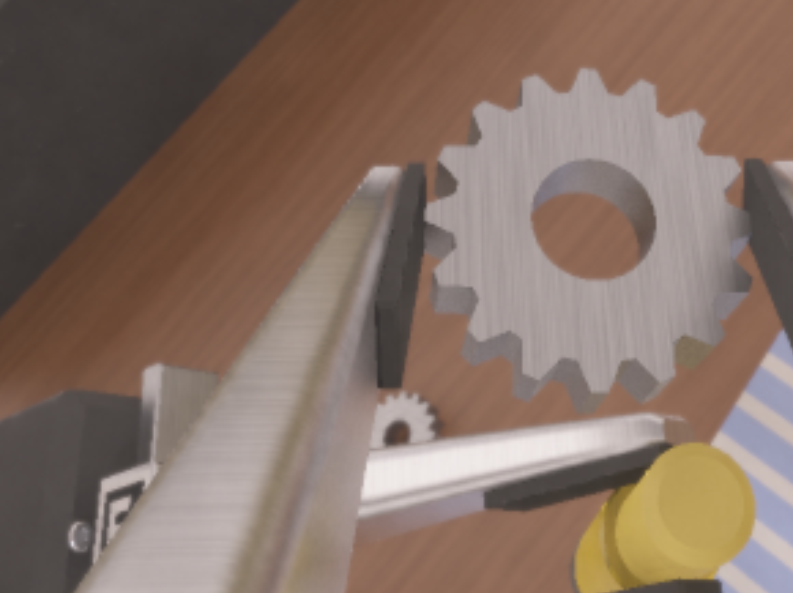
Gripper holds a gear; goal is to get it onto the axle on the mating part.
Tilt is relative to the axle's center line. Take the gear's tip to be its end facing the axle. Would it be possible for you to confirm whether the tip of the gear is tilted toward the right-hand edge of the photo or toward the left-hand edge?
It is tilted toward the left-hand edge.
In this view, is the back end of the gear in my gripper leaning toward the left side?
No
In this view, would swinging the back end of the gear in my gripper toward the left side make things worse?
No
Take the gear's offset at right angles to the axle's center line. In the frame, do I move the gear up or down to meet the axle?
down
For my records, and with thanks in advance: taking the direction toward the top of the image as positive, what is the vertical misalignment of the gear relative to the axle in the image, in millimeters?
+27.1 mm
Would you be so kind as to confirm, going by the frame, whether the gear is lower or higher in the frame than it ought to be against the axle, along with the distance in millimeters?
Higher, 27.1 mm
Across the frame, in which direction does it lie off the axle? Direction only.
left
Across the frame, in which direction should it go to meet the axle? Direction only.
right
